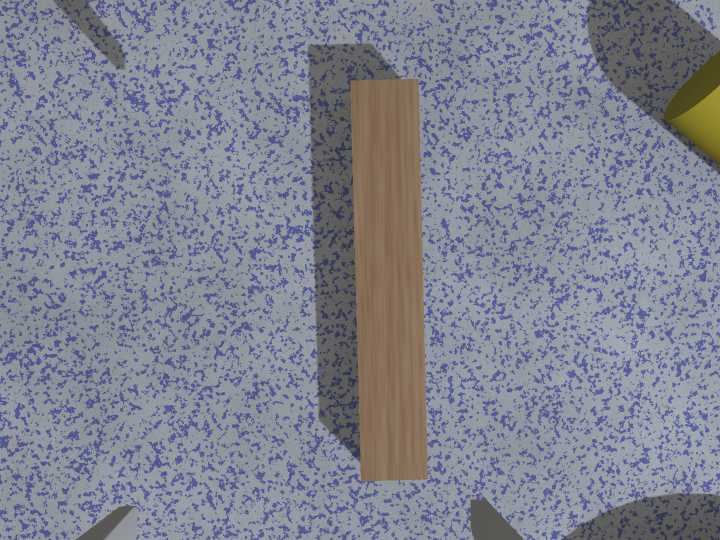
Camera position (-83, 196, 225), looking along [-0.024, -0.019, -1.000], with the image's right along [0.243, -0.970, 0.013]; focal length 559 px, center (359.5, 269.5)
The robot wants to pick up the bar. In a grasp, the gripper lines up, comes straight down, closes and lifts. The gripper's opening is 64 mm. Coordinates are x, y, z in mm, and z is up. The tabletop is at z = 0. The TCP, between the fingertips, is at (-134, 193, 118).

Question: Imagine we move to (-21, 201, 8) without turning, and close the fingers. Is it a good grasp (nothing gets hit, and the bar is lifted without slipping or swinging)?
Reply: Yes.

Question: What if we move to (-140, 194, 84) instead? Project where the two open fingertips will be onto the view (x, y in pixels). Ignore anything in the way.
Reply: (181, 476) and (433, 471)

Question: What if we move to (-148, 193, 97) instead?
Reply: (159, 533) and (436, 527)

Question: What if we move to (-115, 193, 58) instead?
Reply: (229, 363) and (444, 359)
